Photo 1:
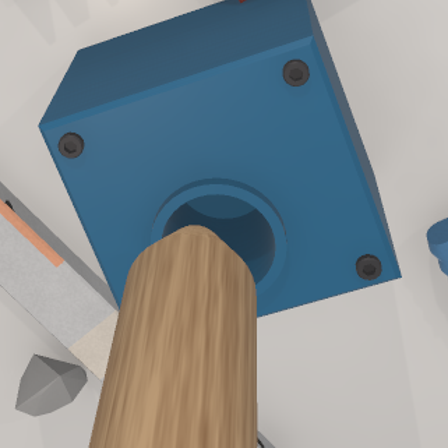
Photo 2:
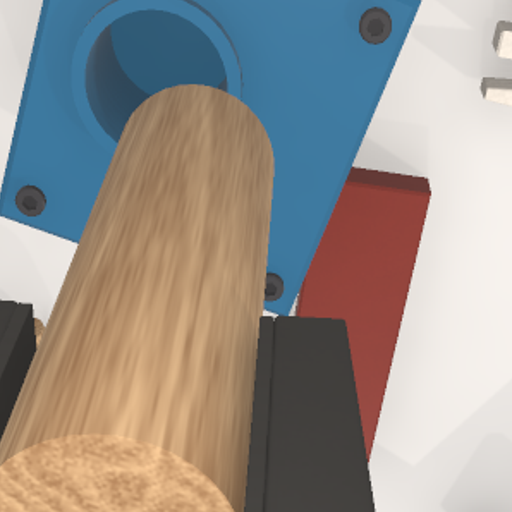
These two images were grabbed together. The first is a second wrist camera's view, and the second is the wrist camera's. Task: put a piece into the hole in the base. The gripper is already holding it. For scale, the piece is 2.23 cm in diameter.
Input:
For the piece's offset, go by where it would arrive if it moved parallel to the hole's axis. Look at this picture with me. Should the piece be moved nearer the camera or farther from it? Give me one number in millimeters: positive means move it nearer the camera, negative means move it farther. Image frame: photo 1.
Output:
-8 mm
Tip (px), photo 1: [195, 249]
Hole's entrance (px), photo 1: [218, 245]
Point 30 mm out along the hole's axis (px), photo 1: [211, 345]
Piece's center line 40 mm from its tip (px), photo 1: [178, 408]
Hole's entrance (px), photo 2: [156, 86]
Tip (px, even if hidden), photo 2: [203, 133]
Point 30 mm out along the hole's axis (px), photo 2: [132, 152]
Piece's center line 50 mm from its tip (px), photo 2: [170, 278]
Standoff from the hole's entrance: 14 mm
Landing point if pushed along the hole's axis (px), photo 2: [210, 103]
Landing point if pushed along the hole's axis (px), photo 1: [199, 208]
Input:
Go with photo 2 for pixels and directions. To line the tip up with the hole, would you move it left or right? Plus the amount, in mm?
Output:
Left, 9 mm
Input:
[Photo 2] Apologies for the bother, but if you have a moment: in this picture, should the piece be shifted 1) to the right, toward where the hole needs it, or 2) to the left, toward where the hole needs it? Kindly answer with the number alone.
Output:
2
